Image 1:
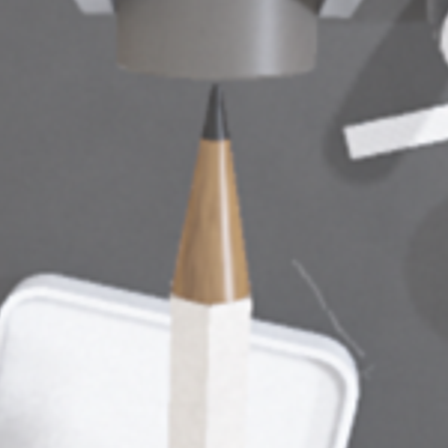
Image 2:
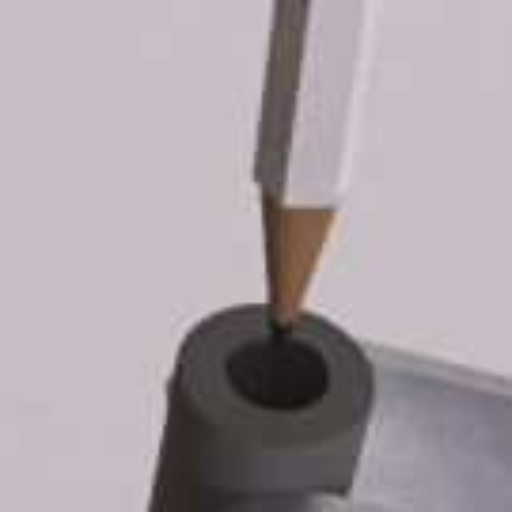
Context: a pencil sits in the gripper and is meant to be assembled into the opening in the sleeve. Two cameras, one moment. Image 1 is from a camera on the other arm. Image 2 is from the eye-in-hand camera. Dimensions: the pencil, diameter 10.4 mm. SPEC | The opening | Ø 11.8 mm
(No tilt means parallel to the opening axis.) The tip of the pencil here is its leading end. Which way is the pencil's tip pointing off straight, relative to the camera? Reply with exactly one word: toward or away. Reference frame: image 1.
toward
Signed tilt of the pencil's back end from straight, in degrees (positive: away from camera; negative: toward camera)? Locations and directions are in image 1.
+3.4°
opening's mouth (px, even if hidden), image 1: [216, 65]
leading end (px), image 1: [216, 86]
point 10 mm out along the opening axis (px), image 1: [214, 154]
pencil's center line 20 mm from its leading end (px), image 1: [211, 257]
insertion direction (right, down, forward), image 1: [0.02, -1.00, -0.07]
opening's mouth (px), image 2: [277, 371]
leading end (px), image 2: [277, 355]
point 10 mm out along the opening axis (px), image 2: [293, 301]
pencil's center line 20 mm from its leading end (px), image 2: [298, 208]
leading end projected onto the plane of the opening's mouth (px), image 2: [273, 371]
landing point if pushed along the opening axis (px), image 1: [216, 65]
